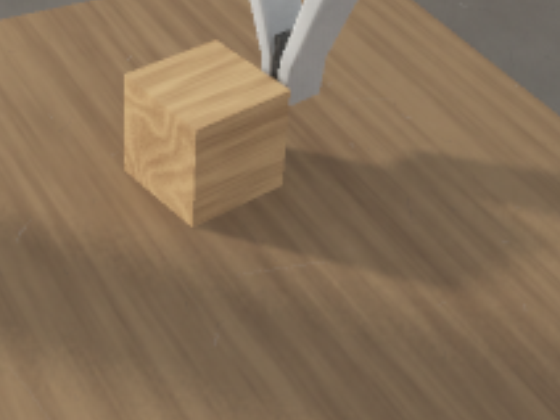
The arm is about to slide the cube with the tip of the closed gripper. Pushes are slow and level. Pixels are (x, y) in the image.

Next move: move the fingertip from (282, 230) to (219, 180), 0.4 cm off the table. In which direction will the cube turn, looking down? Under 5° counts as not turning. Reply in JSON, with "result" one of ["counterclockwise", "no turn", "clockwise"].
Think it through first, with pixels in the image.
In the image, it goes mostly left.
The center of mass is at (204, 131). Projected to the push's height, it's at (202, 168).
The push's line passes through the center of mass.
Pushing left, through the center of mass, slides it with almost no turn.
Answer: {"result": "no turn"}
